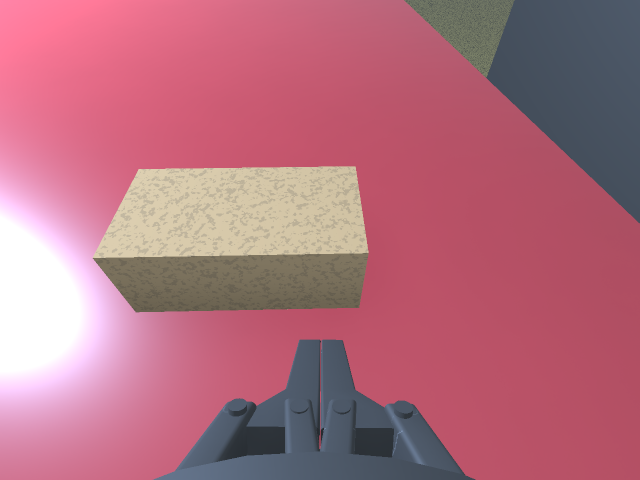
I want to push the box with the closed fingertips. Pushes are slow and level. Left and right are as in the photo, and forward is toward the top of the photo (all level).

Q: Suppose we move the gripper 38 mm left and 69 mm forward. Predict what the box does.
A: It slides along with almost no turn.

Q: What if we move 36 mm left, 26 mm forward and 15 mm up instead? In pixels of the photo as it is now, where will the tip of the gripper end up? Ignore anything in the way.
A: [223, 274]

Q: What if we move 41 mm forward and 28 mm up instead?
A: [320, 221]

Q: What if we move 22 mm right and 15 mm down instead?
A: [377, 374]

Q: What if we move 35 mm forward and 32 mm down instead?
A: [320, 314]

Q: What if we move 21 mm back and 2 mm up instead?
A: [321, 421]

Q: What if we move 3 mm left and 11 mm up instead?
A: [311, 346]

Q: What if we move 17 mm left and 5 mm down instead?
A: [274, 364]
